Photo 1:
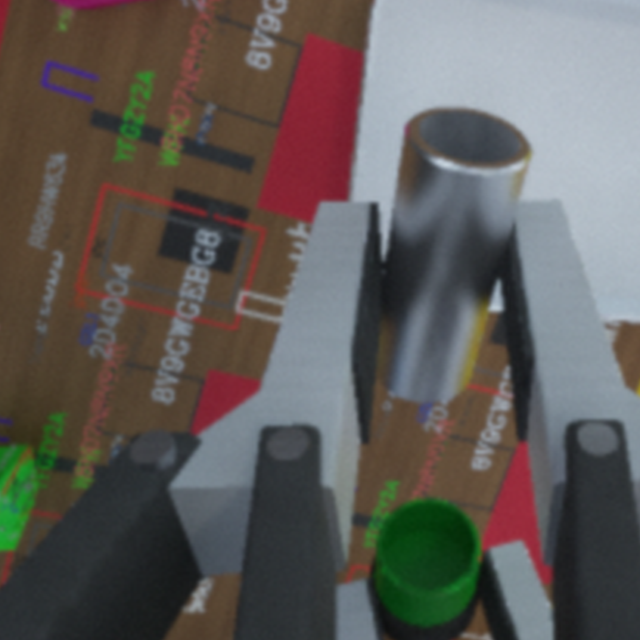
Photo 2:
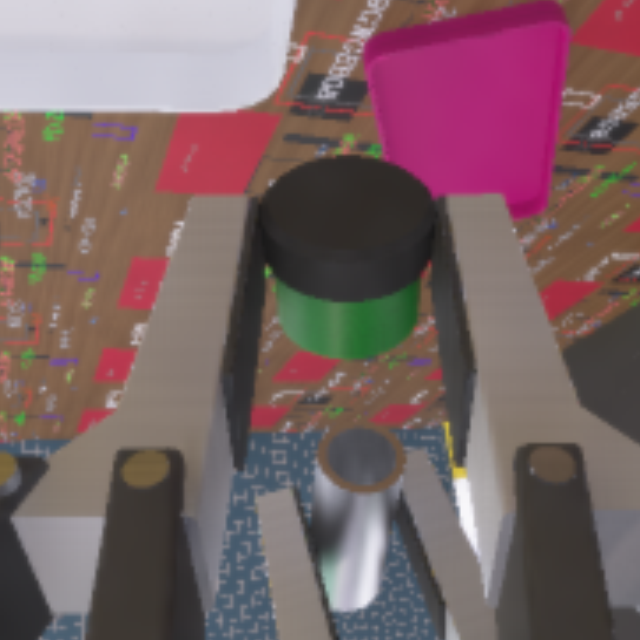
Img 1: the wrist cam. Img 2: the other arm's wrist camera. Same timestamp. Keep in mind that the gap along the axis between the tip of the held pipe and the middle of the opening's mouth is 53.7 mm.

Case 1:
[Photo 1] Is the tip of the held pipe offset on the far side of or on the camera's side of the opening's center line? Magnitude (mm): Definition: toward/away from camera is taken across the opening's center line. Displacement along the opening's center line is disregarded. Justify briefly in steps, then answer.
Photo 1: tip at (421, 361), opening at (429, 543)
Photo 2: tip at (361, 455), opening at (348, 308)
Let g be the gap along the axis, d the offset away from photo 1's camera, and s the offset to the right in photo 1
s ≈ -5.1 mm
In photo 1 it looks 32.4 mm out along the axis: 0.5 g + 0.86 d + 0.02 s = 32.4
In photo 2 it looks 33.2 mm out along the axis: 0.72 g - 0.66 d + 0.23 s = 33.2
Solving: g = 53.7 mm, d = 6.5 mm
So: Far side, 6.5 mm

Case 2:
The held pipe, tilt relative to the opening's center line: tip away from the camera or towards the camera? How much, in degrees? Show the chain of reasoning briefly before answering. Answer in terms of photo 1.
If it were straight, the held pipe would be seen about 44° from end-on
It's seen about 44° from end-on
Its back end leans 44 - 44 = 0°
So: 0°
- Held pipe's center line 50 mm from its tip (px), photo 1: (468, 140)
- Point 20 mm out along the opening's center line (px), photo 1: (434, 493)
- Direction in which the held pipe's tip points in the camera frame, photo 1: [-0.18, 0.79, 0.59]
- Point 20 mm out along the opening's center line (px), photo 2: (349, 383)
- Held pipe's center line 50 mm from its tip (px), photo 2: (344, 573)
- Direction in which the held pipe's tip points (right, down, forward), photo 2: [0.09, -0.78, -0.61]
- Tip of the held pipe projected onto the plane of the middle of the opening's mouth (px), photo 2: (363, 279)
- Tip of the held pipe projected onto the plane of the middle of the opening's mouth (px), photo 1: (409, 517)
